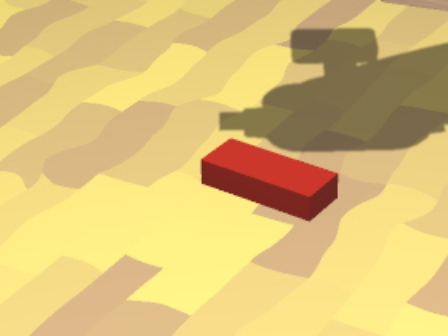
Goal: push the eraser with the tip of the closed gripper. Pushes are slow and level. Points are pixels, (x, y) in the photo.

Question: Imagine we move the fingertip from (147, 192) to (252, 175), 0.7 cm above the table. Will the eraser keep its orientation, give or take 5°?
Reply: No
